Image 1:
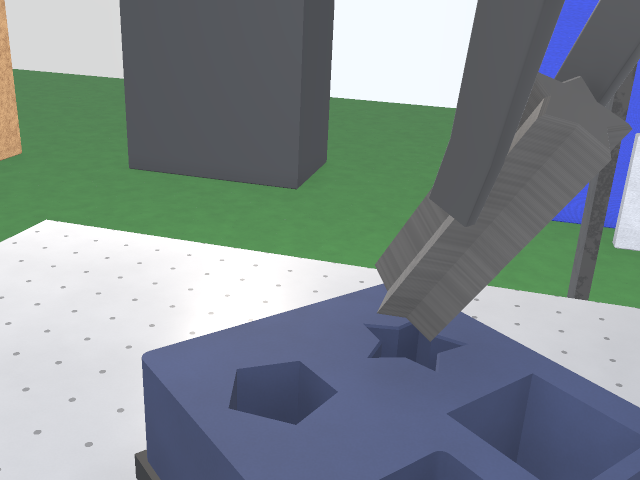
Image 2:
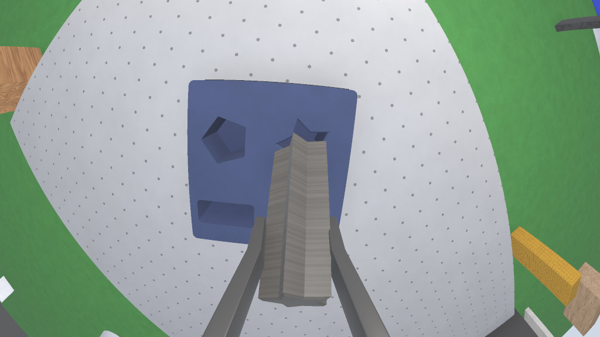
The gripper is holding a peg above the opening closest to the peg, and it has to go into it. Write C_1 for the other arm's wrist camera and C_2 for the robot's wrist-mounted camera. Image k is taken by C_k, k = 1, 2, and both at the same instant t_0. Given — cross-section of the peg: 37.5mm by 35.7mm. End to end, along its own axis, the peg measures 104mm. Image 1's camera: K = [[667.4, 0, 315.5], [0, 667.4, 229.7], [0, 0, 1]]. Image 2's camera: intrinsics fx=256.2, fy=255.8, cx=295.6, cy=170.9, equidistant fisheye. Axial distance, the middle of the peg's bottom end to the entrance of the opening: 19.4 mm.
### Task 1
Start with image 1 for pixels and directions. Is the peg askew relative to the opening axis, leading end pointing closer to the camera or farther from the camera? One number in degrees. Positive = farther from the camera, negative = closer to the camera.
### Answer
25
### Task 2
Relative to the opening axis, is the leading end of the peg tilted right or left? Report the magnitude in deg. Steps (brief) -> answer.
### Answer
Leading end at (410, 299)
50 mm back along its center line: (478, 221)
If it were straight, that would be at (423, 177)
The difference has a component of 57.4 px right
At about 2.86 px/mm, that's 57.4 / 2.86 = 20.1 mm
Its tail end leans asin(20.1 / 50) = 24° that way, so its leading end points left
Final answer: left, 24°
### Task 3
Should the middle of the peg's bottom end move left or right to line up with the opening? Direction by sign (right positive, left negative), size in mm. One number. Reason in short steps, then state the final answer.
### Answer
Leading end at (410, 299), opening at (411, 341)
Gap along the axis ≈ 19.4 mm
Pushed straight in, it lands at (406, 342)
Its miss has a component of 4.8 px left
Scale that way ≈ 2.49 px/mm
Offset = 4.8 / 2.49 = 1.9 mm
Final answer: 1.9
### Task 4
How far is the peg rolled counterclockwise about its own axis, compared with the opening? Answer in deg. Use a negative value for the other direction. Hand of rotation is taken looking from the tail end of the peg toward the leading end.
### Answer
5
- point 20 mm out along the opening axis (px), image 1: (416, 297)
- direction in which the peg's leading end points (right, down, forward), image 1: [-0.36, 0.60, 0.71]
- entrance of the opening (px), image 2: (304, 146)
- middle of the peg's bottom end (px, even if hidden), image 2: (302, 150)
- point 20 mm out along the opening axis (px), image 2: (305, 152)
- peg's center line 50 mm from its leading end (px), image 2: (300, 211)
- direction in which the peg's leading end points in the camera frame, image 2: [0.04, -0.77, 0.63]
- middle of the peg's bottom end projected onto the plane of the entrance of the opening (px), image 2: (301, 145)
